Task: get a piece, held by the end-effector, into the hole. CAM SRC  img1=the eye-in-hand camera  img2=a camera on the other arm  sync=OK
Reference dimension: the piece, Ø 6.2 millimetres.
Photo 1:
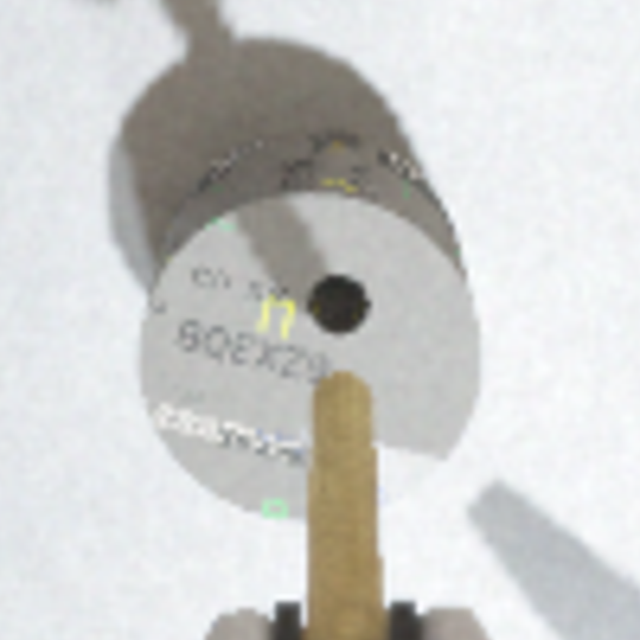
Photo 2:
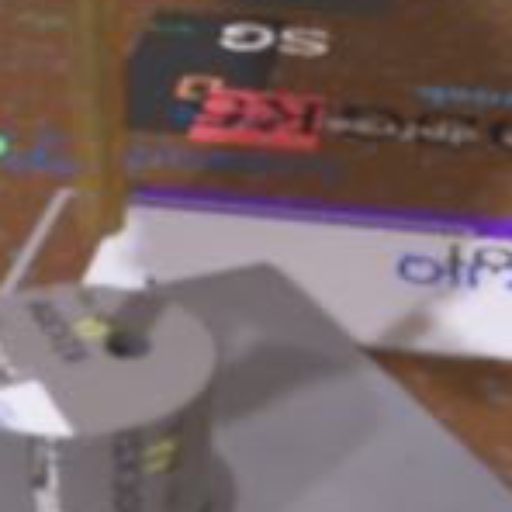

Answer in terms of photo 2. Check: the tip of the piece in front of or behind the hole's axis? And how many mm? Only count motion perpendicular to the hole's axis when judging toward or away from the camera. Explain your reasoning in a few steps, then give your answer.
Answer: Photo 2: leading end at [101, 230], hole at [128, 345]
Photo 1: leading end at [341, 398], hole at [338, 305]
Let g be the gap along the axis, d the offset away from photo 2's camera, and s the offset to the right in photo 2
s ≈ -3.2 mm
In photo 2 it looks 14.5 mm out along the axis: 0.85 g + 0.53 d + 0.01 s = 14.5
In photo 1 it looks 9.4 mm out along the axis: 0.29 g - 0.61 d - 0.74 s = 9.4
Solving: g = 18.7 mm, d = -2.6 mm
Answer: in front, 2.6 mm

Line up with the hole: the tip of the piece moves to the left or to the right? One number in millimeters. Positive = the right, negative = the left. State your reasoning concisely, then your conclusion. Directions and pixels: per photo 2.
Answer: Leading end at [101, 230], hole at [128, 345]
Gap along the axis ≈ 18.8 mm
Pushed straight in, it lands at [104, 356]
Its miss has a component of 23.8 px to the left
Scale that way ≈ 7.41 px/mm
Offset = 23.8 / 7.41 = 3.2 mm
Answer: +3.2

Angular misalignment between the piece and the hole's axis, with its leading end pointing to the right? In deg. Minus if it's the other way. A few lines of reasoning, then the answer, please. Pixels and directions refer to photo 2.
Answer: Leading end at [101, 230]
20 mm back along its center line: [97, 75]
If it were straight, that would be at [98, 75]
The difference has a component of 0.7 px to the left
At about 8.59 px/mm, that's 0.7 / 8.59 = 0.1 mm
Its rear end leans asin(0.1 / 20) = 0° that way
Answer: 0
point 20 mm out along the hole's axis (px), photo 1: [340, 363]
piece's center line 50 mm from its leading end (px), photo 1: [345, 613]
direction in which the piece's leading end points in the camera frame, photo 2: [-0.01, 0.82, 0.58]
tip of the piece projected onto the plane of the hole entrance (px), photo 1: [340, 341]
